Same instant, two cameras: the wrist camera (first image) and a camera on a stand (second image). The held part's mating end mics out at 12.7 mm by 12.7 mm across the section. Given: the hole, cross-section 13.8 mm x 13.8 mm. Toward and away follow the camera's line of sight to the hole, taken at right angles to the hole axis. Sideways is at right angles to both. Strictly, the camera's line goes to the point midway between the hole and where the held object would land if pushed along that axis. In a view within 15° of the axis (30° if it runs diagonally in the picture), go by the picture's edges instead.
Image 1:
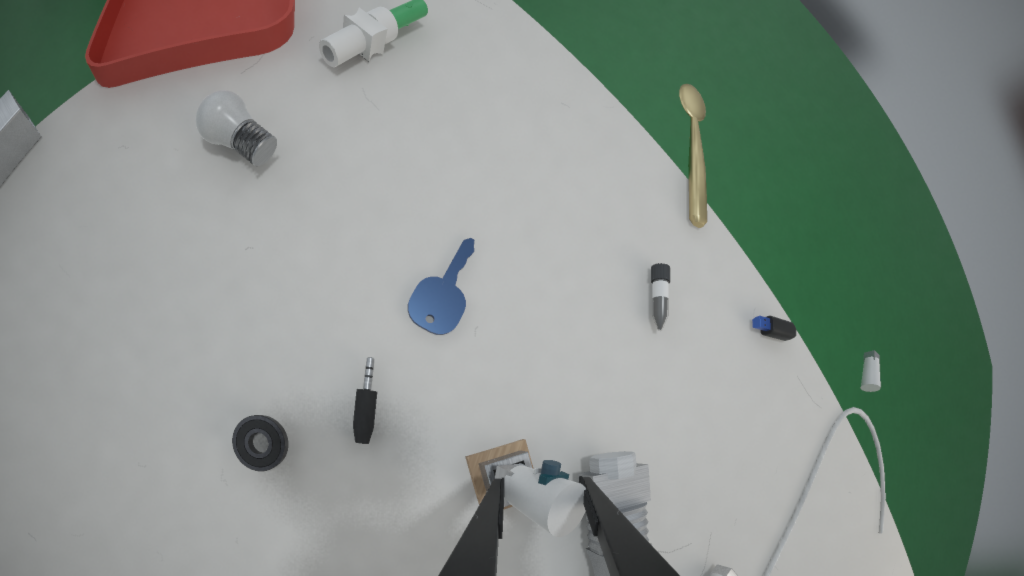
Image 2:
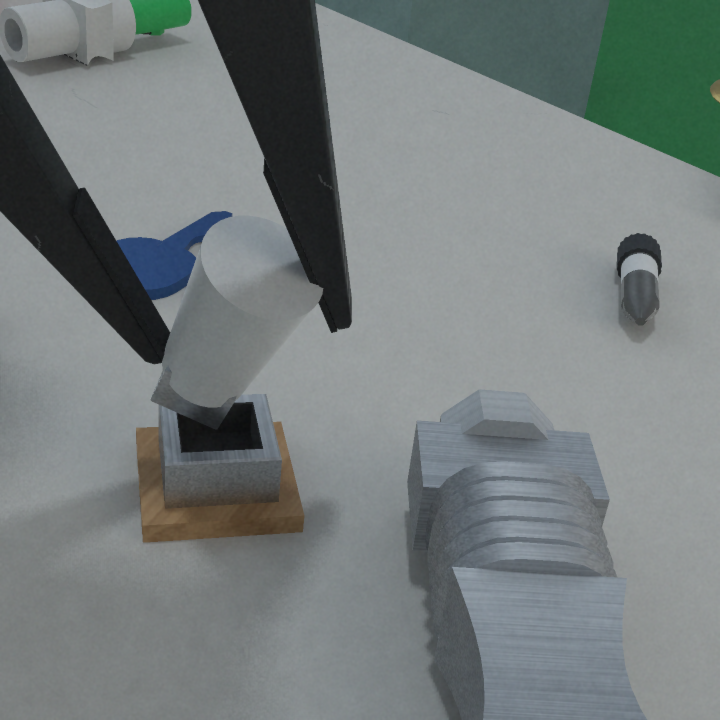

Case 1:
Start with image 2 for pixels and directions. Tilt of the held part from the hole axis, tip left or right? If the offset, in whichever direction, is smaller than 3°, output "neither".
left

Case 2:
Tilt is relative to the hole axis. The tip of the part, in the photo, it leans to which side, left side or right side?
left

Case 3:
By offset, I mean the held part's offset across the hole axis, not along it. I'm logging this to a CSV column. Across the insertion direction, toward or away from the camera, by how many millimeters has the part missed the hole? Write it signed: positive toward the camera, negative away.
-3

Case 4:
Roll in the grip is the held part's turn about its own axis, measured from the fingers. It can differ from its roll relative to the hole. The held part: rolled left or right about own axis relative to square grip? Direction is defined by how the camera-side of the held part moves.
left

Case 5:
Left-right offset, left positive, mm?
5 mm

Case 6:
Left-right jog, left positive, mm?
-5 mm

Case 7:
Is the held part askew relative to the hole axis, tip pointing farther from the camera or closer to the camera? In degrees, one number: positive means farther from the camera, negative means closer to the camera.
18.8

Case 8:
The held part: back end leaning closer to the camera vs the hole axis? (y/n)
yes

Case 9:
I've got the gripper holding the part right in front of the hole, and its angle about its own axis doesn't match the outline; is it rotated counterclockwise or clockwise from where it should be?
It's rotated 18.2° clockwise from where it should be.
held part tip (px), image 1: (506, 478)
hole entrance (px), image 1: (513, 480)
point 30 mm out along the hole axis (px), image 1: (541, 491)
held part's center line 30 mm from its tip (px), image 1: (559, 505)
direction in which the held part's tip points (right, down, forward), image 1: [-0.64, -0.03, 0.77]
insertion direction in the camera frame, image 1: [-0.34, 0.28, 0.90]
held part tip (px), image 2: (192, 390)
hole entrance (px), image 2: (218, 426)
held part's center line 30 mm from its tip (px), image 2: (252, 285)
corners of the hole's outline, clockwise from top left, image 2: (177, 405), (251, 402), (261, 448), (182, 451)
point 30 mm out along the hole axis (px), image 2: (223, 280)
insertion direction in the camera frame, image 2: [-0.10, 0.84, 0.54]
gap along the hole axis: 6 mm
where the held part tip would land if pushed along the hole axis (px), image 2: (192, 416)
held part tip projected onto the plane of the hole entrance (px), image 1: (501, 476)
